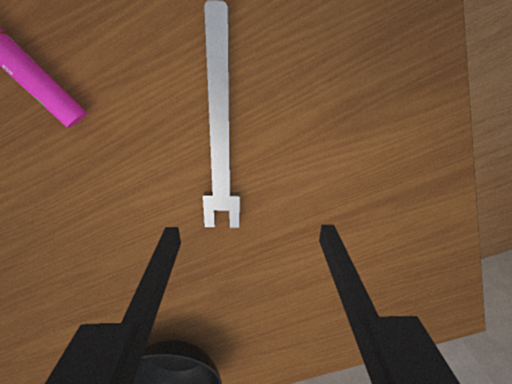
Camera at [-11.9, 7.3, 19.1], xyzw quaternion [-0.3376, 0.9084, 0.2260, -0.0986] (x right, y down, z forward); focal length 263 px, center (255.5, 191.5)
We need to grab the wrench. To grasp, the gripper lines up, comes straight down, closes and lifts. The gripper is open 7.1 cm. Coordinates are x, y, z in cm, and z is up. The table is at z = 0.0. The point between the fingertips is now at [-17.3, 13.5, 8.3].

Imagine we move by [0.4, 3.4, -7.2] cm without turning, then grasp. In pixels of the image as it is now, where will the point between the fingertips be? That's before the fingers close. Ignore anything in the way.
[217, 200]

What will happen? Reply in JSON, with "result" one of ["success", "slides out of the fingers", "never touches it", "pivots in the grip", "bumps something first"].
{"result": "never touches it"}

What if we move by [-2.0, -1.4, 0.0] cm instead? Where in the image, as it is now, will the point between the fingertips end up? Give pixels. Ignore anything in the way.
[298, 236]

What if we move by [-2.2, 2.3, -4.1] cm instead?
[251, 233]

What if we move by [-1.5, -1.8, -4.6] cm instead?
[284, 184]

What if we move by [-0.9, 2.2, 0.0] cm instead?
[236, 265]
